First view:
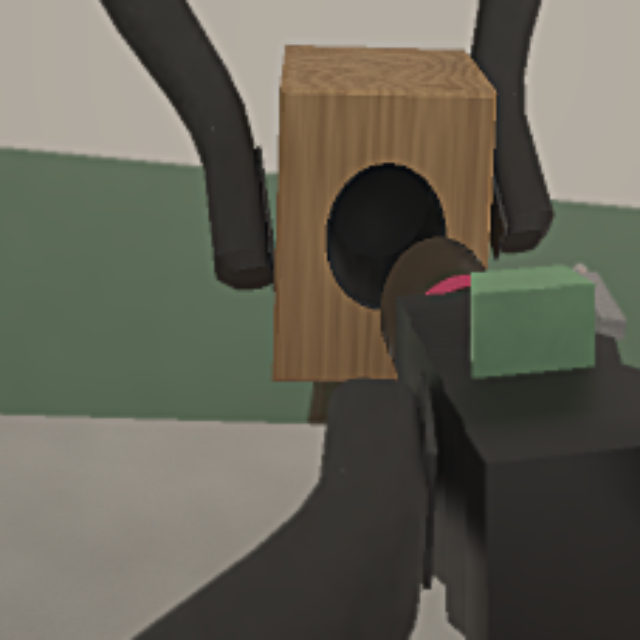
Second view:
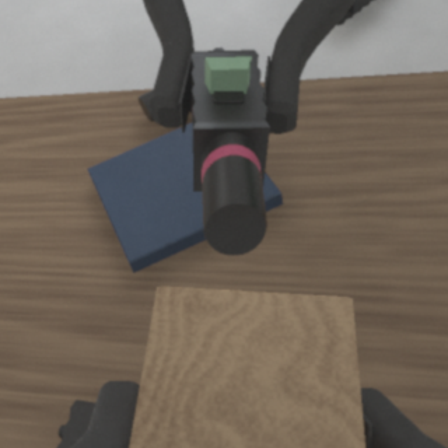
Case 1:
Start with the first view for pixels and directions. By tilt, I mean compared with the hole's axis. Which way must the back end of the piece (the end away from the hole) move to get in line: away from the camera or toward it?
Toward it

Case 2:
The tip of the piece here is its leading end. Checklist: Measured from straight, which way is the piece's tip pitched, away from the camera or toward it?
The tip is pitched 2° toward the camera.

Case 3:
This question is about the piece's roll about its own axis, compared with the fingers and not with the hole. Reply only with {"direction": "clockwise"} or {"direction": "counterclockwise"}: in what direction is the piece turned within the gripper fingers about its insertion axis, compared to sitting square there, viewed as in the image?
{"direction": "counterclockwise"}

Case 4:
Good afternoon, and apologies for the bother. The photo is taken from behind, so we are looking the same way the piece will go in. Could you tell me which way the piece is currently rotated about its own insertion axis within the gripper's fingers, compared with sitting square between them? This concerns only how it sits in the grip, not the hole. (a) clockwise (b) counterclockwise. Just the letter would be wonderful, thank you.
b

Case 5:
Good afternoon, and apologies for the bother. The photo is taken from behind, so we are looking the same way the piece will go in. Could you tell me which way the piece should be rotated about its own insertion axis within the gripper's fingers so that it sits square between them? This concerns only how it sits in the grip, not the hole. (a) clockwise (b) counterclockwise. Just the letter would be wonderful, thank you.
a

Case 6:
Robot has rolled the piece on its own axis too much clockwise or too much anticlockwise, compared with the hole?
anticlockwise

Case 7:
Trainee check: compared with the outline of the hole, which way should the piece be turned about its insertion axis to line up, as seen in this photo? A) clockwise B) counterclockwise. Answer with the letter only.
A

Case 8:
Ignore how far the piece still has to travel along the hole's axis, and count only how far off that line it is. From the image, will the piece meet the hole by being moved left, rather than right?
Yes

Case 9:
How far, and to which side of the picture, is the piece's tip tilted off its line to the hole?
7° to the left

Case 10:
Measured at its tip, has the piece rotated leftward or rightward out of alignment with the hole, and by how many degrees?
Leftward, 7°
